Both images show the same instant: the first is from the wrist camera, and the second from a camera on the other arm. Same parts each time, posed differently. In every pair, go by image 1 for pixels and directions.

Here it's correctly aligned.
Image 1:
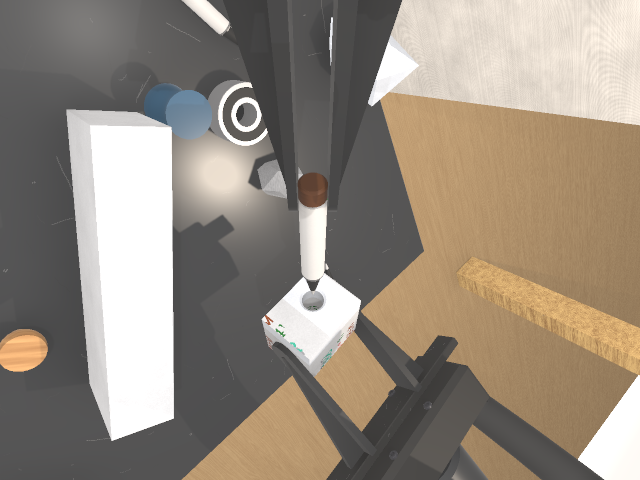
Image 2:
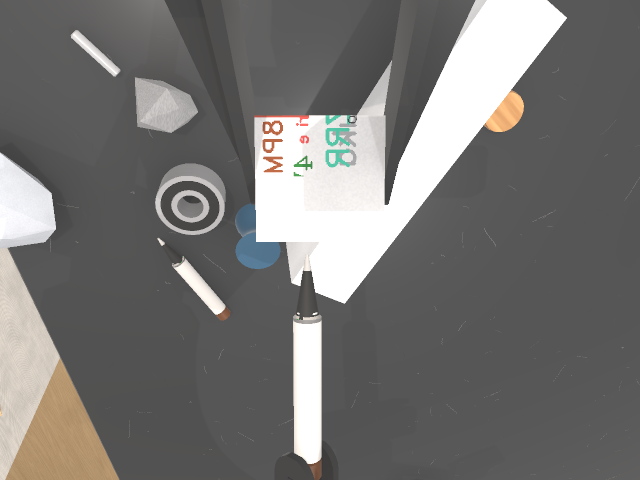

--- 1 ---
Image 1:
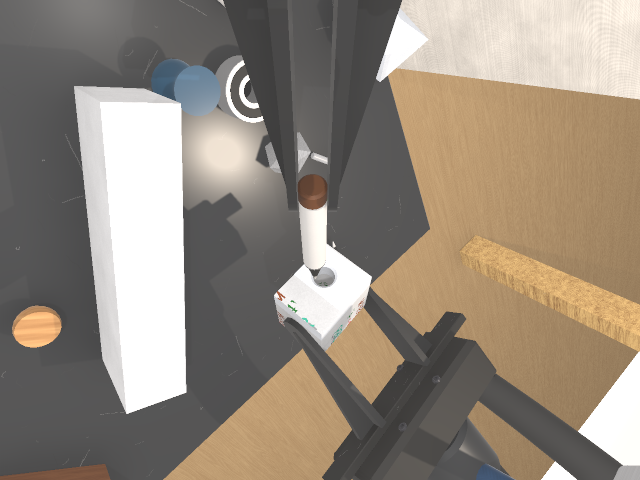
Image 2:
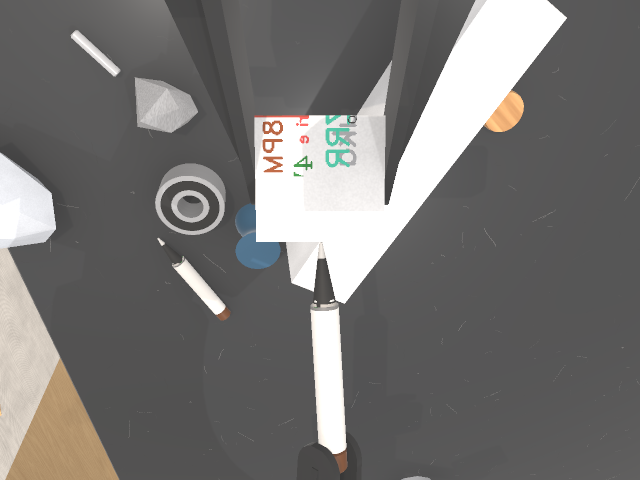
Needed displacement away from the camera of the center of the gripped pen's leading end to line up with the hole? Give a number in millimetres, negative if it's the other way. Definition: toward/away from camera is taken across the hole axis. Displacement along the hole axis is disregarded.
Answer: 3
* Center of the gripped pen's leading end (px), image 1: (315, 278)

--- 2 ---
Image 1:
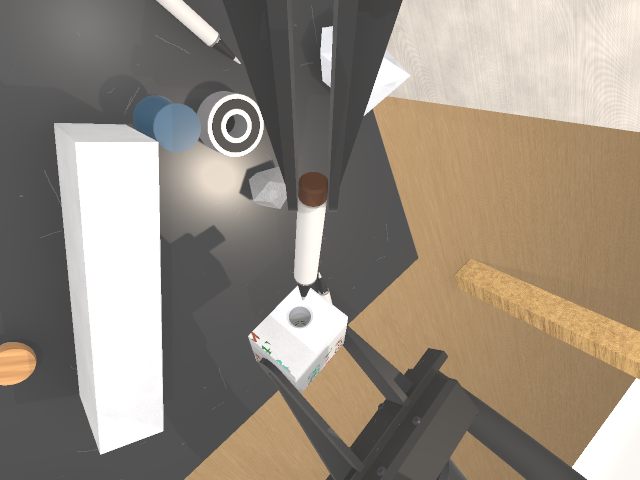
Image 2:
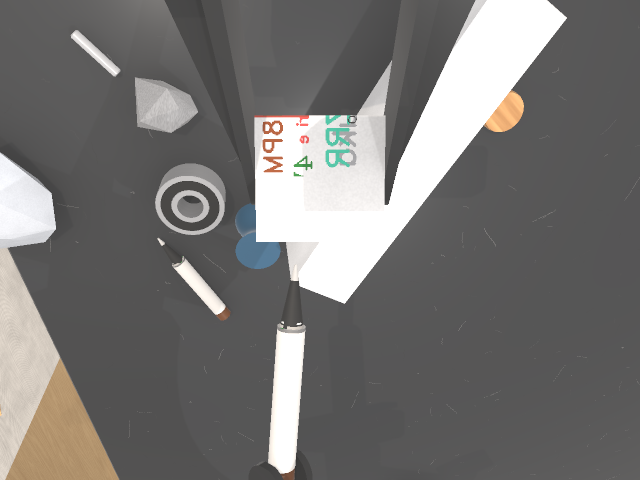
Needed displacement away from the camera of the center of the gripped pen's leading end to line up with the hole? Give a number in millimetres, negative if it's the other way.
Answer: -4
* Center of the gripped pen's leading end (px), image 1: (303, 299)

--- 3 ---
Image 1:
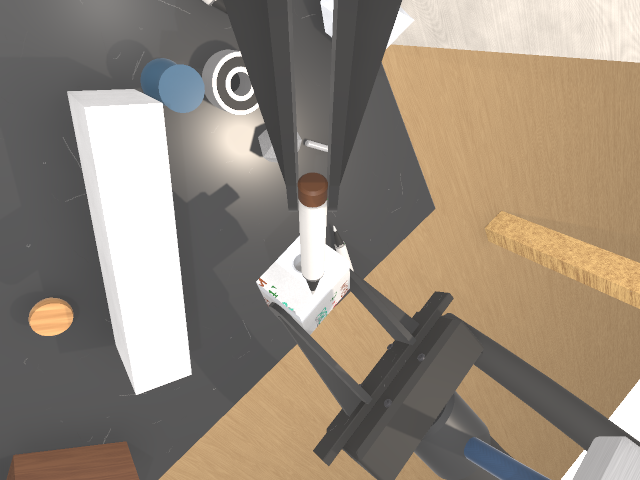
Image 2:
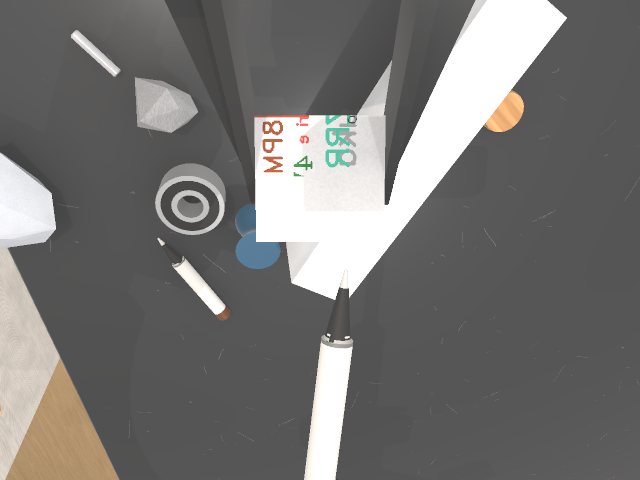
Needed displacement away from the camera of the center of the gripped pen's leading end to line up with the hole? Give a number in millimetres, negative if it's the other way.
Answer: 23
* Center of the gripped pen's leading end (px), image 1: (312, 293)

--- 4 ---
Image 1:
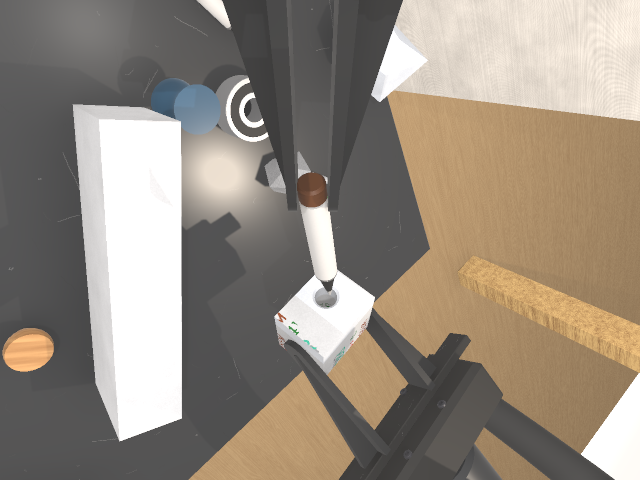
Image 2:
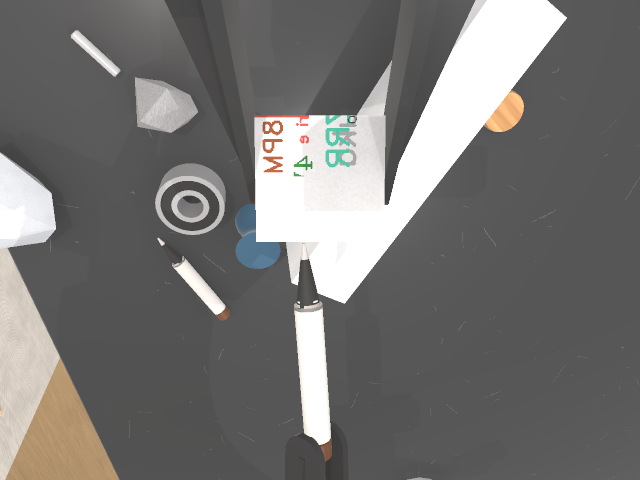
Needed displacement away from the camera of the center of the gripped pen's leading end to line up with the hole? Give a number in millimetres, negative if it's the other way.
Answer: 0
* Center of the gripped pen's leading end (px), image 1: (329, 294)
